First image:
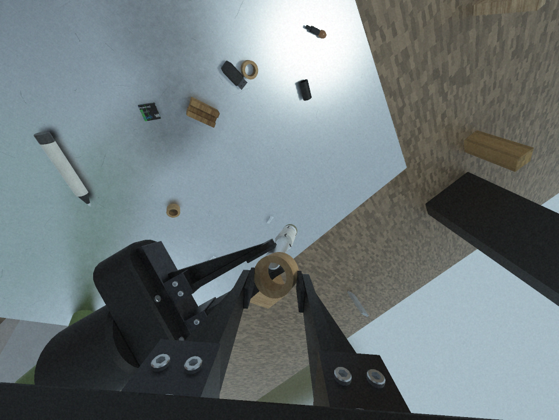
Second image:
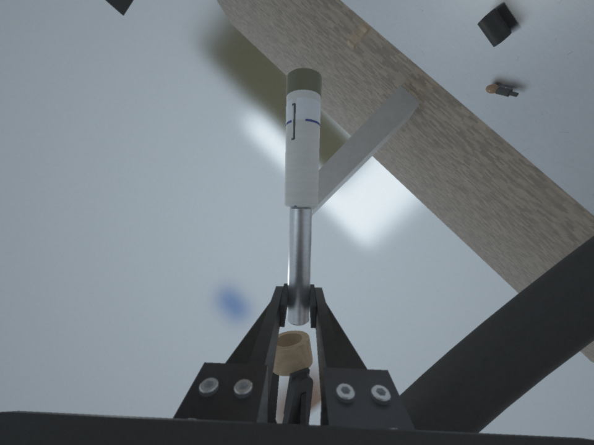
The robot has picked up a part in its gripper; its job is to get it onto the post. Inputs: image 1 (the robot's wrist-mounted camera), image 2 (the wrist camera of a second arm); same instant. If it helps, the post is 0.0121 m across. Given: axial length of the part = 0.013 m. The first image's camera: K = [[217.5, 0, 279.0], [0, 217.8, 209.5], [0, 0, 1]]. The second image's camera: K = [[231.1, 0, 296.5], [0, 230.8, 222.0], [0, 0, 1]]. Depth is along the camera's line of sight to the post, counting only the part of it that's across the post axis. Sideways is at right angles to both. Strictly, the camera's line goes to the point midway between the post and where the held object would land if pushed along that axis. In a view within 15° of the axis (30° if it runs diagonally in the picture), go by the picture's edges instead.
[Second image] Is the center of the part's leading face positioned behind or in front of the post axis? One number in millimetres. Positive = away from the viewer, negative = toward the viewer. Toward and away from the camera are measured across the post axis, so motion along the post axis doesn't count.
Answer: 6.1
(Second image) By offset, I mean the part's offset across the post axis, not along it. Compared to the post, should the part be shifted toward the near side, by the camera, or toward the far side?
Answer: Toward the near side, 6.1 mm.
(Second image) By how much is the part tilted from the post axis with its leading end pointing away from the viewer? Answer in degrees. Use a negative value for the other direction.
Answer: 6
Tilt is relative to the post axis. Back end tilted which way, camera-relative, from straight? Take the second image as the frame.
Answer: Toward the camera.
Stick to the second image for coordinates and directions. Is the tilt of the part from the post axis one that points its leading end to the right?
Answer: No
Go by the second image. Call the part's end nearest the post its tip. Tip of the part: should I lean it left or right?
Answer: Right.
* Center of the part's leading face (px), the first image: (280, 271)
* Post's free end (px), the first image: (272, 261)
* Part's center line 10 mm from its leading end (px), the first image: (274, 275)
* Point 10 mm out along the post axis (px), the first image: (269, 266)
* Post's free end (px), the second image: (298, 321)
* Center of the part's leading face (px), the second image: (288, 339)
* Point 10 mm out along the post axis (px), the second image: (297, 338)
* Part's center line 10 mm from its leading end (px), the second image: (291, 357)
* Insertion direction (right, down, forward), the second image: [0.02, -1.00, -0.06]
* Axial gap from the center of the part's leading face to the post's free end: 14.2 mm
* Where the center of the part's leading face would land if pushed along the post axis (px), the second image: (289, 315)
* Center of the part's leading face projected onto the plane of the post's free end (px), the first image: (283, 264)
